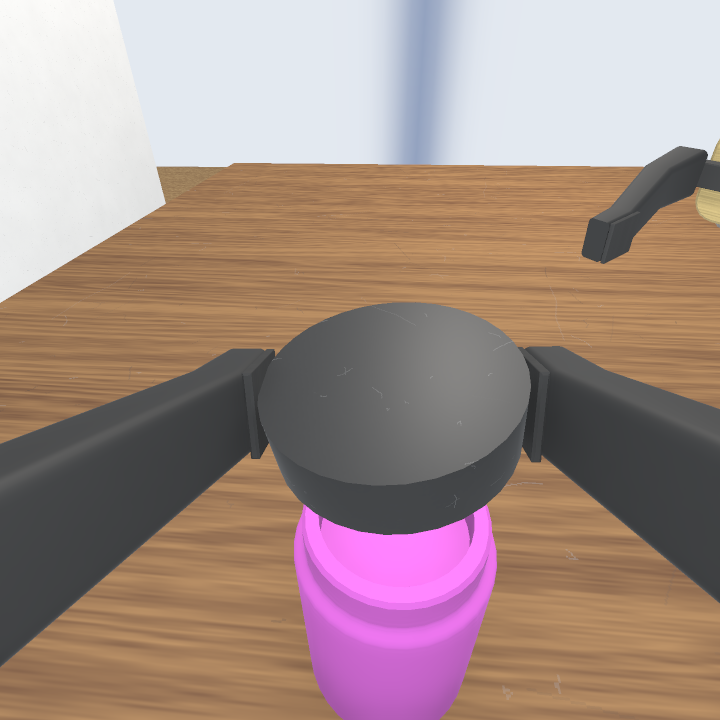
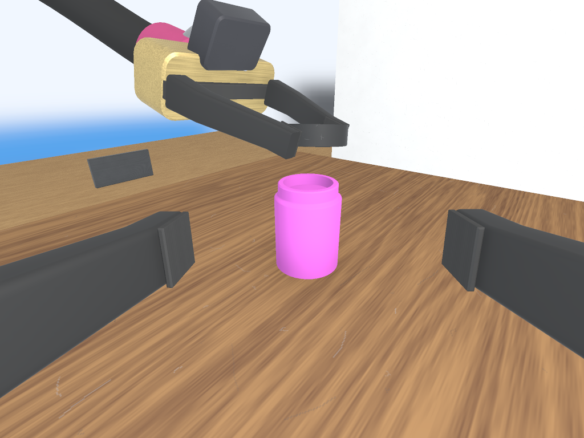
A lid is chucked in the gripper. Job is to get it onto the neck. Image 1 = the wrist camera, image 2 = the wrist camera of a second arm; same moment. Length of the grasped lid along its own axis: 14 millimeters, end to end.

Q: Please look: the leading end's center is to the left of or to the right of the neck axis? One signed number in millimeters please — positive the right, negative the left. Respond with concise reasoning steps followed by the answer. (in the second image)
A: Leading end at [311, 144], neck at [308, 181]
Gap along the axis ≈ 28.9 mm
Pushed straight on, it lands at [310, 181]
Its miss has a component of 2.3 px to the right
Scale that way ≈ 1.27 px/mm
Offset = 2.3 / 1.27 = 1.8 mm
Answer: 1.8

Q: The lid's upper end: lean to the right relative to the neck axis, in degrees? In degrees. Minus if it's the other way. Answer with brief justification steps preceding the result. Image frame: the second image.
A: Leading end at [311, 144]
10 mm back along its center line: [311, 130]
If it were straight, that would be at [311, 130]
The difference has a component of 0.2 px to the right
At about 1.37 px/mm, that's 0.2 / 1.37 = 0.1 mm
Its upper end leans asin(0.1 / 10) = 1° that way, so its leading end points to the left
Answer: 1

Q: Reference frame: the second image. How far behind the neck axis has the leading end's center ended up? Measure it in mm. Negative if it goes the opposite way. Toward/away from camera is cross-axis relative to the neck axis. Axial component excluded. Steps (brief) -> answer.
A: The second image: leading end at [311, 144], neck at [308, 181]
The first image: leading end at [394, 422], neck at [395, 509]
Let g be the gap along the axis, d the offset away from the second image's camera, and s the offset to the right in the second image
s ≈ 1.8 mm
In the second image it looks 27.6 mm out along the axis: 0.95 g + 0.31 d = 27.6
In the first image it looks -1.4 mm across the axis (right is positive): -0.78 d - 0.62 s = -1.4
Solving: g = 28.9 mm, d = 0.4 mm
Answer: 0.4

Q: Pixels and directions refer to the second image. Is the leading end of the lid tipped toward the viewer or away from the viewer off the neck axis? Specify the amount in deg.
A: toward, 8°
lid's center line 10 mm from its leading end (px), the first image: [390, 388]
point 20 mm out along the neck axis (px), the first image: [399, 455]
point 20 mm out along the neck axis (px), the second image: [308, 156]
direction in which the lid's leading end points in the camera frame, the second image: [-0.02, 0.96, 0.29]
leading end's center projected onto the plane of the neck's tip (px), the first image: [390, 505]
